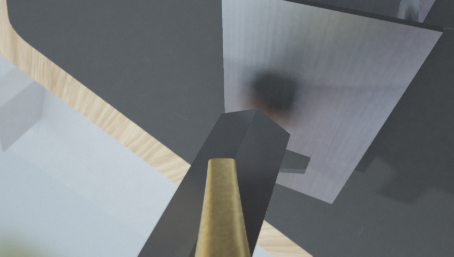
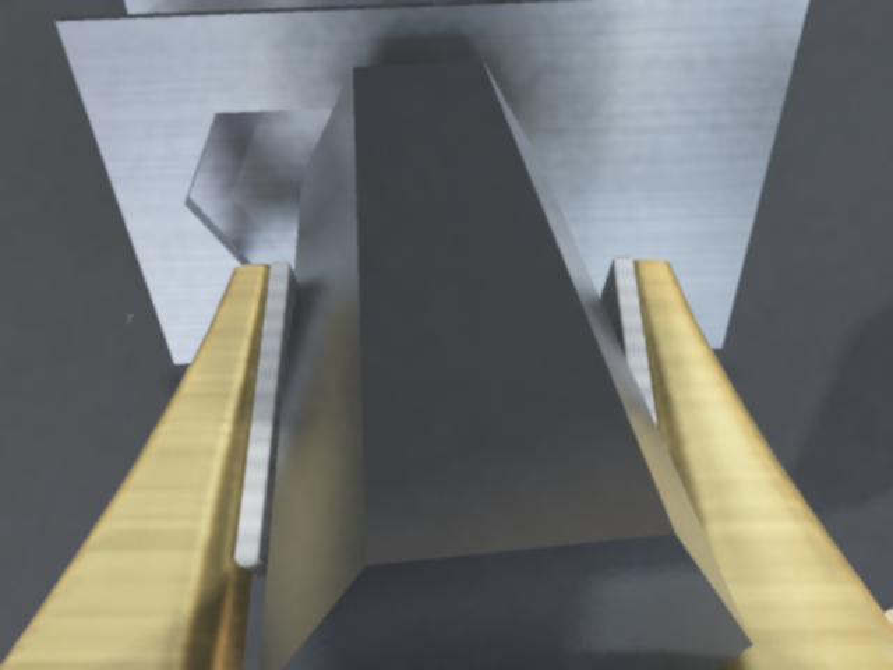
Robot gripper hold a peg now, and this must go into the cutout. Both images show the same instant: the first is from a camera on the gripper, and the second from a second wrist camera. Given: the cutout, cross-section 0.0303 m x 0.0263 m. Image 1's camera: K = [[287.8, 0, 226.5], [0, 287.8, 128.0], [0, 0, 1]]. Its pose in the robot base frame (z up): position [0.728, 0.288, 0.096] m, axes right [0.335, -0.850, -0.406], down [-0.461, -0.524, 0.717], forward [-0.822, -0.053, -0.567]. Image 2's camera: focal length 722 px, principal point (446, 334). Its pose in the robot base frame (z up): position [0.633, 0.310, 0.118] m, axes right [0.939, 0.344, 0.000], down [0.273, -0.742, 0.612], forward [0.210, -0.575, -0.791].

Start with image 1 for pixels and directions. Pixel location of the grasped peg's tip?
(252, 137)
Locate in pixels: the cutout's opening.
(278, 154)
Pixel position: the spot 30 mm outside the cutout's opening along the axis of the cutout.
(254, 215)
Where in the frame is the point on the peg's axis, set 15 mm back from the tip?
(239, 168)
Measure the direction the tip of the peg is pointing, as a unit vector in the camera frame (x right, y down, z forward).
[0.36, -0.66, 0.66]
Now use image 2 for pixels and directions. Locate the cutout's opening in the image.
(289, 200)
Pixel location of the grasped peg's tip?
(422, 167)
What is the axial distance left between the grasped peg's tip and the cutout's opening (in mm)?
10.4 mm
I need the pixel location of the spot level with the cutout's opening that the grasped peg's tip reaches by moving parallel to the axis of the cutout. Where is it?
(424, 133)
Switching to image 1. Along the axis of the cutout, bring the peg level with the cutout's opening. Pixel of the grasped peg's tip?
(262, 118)
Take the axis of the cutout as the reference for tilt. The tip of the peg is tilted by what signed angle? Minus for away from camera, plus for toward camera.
-6.5°
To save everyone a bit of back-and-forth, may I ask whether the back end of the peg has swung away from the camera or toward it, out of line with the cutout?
Toward
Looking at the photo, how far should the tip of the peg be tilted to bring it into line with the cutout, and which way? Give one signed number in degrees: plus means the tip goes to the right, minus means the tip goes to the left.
2.1°
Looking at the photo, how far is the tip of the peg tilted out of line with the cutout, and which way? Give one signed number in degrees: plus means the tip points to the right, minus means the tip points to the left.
-2.1°
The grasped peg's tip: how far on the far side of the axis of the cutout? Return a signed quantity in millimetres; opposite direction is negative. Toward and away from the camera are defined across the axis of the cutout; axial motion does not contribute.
-18.4
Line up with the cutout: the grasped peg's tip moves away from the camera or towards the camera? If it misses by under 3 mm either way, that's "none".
away
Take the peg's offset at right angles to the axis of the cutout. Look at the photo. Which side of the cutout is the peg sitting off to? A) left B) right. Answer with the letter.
A
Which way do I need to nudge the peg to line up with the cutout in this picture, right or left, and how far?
Right, 11.9 mm
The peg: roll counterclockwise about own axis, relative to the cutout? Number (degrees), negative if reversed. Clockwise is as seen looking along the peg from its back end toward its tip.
-1.3
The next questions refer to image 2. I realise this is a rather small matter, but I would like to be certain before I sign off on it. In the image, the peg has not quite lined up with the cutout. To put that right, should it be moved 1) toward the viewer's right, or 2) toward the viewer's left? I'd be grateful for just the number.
2
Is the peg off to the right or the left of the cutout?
It's off to the right.
